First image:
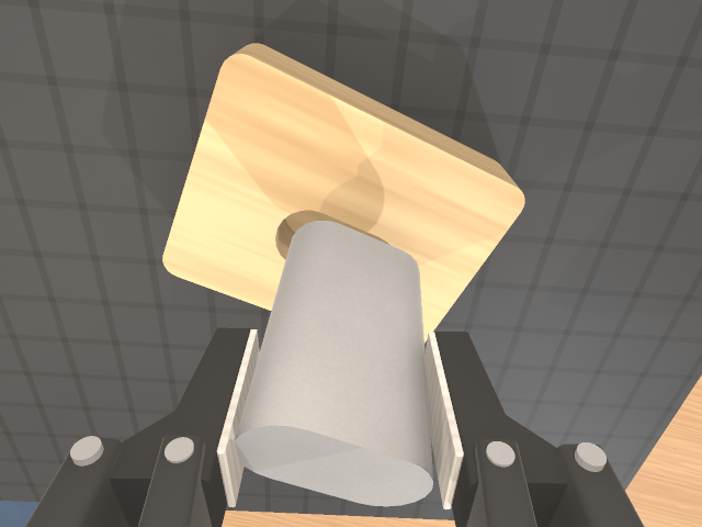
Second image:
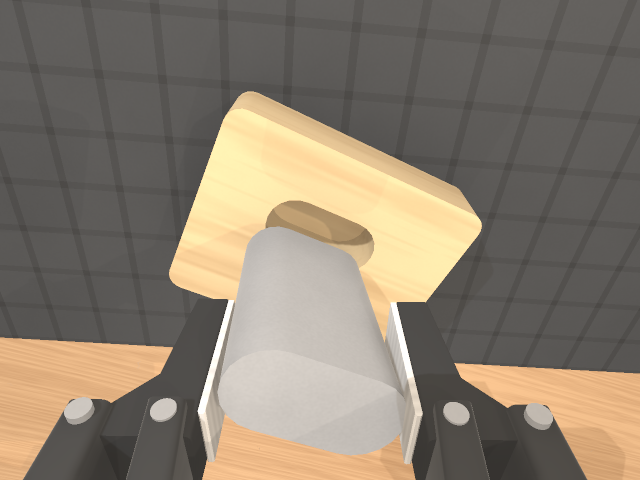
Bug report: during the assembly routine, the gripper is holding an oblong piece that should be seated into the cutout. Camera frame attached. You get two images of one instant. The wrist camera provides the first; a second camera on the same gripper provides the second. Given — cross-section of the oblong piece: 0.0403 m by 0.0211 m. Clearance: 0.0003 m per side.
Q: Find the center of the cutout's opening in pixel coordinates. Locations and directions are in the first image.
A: [336, 252]
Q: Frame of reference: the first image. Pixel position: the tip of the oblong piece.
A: [355, 262]
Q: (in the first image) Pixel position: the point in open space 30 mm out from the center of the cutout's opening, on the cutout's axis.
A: [334, 308]
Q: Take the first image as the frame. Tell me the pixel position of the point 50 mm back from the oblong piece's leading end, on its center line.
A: [340, 411]
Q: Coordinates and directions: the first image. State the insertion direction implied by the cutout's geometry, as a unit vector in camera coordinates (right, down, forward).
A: [0.00, -0.52, 0.85]
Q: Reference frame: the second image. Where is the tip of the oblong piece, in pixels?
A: [303, 265]
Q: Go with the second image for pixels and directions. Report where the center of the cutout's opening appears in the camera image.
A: [320, 237]
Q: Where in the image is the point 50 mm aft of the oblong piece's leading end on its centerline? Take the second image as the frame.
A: [312, 364]
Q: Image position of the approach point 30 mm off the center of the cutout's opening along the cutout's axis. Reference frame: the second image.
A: [321, 290]
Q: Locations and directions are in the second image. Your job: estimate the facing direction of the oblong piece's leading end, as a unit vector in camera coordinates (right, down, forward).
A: [-0.08, -0.40, 0.91]
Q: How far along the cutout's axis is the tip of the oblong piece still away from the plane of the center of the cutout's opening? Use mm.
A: 12.2 mm
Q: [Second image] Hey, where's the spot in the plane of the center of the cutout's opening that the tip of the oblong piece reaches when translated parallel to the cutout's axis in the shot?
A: [304, 246]
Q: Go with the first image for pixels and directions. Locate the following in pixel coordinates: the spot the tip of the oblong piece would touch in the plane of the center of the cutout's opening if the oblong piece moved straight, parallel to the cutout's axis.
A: [355, 242]
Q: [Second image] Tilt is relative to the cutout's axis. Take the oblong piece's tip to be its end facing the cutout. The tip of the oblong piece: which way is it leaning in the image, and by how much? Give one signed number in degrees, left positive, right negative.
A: 4°
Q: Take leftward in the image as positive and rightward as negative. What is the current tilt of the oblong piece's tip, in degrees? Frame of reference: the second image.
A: 4°
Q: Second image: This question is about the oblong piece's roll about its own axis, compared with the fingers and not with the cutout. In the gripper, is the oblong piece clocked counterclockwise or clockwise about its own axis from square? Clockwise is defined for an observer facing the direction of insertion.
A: Clockwise
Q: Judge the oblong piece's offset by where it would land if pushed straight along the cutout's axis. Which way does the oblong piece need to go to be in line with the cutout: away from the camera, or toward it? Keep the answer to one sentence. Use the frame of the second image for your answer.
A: It needs to go toward the camera.
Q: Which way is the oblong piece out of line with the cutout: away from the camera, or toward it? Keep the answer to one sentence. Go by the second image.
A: It is out of line away from the camera.
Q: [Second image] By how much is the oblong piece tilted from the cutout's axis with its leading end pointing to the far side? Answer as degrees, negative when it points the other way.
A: +8
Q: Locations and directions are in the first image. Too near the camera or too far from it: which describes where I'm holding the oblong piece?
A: Too near the camera.
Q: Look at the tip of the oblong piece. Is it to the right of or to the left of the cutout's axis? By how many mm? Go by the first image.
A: Right, 5.8 mm
